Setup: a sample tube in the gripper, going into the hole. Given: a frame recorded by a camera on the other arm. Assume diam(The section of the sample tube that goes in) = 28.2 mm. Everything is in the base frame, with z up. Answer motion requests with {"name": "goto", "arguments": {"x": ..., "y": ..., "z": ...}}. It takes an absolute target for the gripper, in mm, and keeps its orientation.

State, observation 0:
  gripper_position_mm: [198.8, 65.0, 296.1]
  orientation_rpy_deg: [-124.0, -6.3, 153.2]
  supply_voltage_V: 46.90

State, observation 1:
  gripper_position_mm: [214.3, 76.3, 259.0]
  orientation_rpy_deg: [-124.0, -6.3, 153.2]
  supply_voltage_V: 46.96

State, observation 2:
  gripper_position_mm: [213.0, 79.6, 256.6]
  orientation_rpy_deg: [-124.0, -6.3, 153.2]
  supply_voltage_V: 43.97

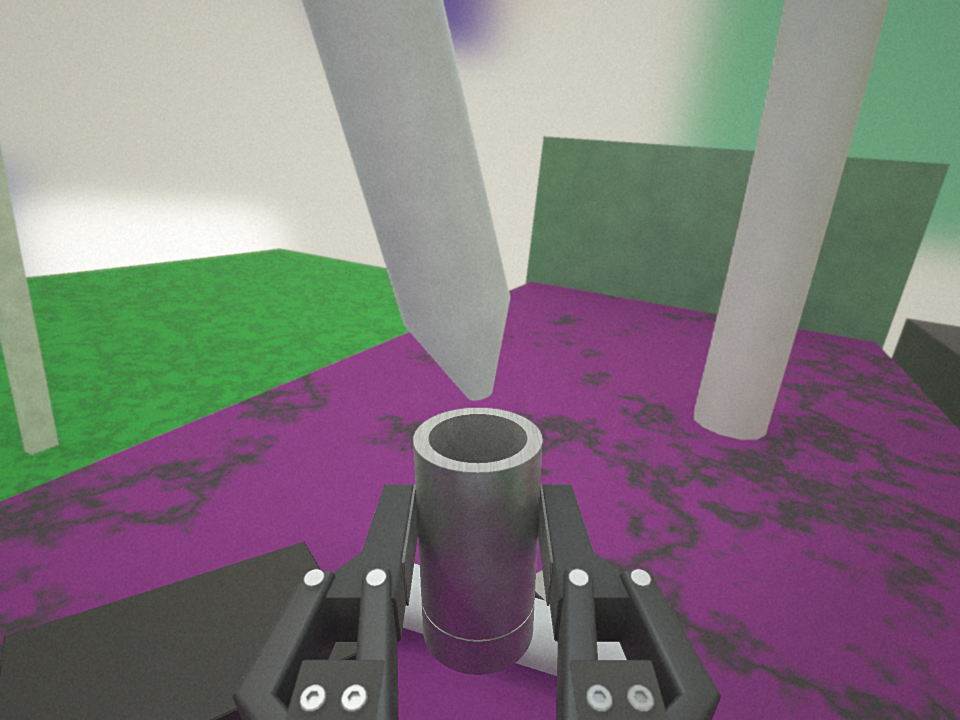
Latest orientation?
[-124.0, -6.3, 153.2]
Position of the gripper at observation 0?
[198.8, 65.0, 296.1]
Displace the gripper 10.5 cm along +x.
{"name": "goto", "arguments": {"x": 318.0, "y": 79.6, "z": 256.6}}
